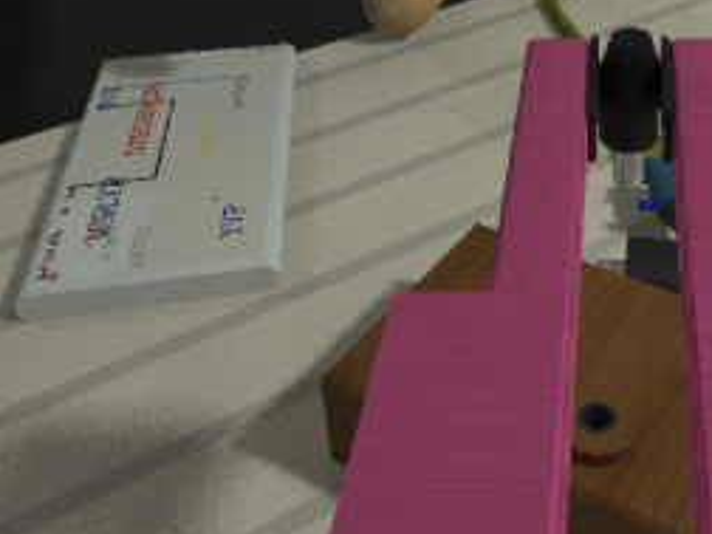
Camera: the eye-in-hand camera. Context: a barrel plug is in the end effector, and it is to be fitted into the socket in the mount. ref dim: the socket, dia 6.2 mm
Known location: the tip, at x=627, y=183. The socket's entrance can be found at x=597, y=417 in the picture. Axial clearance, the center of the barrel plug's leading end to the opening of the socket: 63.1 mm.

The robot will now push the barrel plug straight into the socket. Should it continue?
Not yet. Shift the barrel plug 5.3 mm left. Then slide it straight in.
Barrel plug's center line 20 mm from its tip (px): x=629, y=95
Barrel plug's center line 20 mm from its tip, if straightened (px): x=629, y=94
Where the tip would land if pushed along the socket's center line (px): x=622, y=419
